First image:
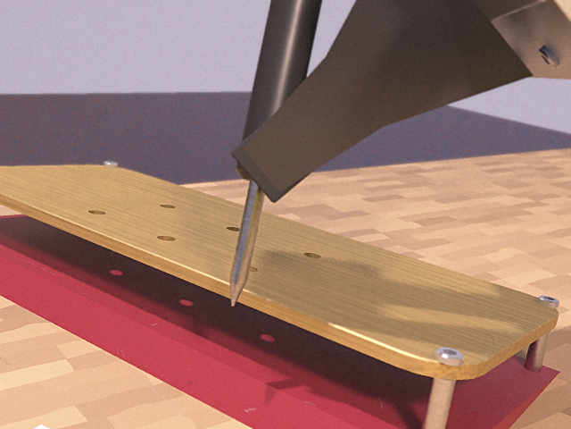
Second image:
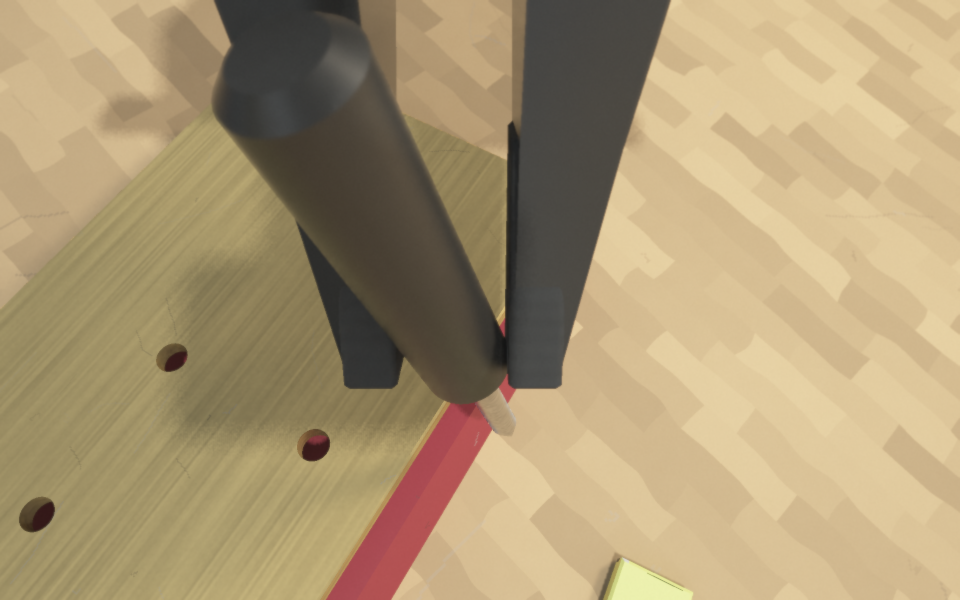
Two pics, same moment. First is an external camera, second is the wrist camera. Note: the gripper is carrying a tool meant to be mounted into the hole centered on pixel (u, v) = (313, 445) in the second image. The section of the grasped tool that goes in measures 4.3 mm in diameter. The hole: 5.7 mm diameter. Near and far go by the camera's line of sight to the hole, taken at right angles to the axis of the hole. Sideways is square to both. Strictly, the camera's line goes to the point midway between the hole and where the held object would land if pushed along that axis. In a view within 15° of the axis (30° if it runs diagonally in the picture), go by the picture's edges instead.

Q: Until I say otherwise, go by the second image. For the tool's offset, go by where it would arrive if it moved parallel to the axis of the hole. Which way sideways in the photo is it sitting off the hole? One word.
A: right
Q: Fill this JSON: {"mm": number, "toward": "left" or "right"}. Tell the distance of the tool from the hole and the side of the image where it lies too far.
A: {"mm": 32.5, "toward": "right"}
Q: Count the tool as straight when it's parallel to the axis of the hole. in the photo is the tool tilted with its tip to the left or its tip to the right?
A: right
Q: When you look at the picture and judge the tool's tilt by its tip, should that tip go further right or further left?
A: The tip should go further left.
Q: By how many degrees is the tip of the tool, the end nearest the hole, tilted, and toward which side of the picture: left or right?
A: 11° to the right
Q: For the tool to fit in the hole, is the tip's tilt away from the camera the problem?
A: No
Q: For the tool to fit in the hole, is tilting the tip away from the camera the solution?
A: Yes
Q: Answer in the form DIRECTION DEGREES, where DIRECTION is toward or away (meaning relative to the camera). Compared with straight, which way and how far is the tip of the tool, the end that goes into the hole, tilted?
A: toward 6
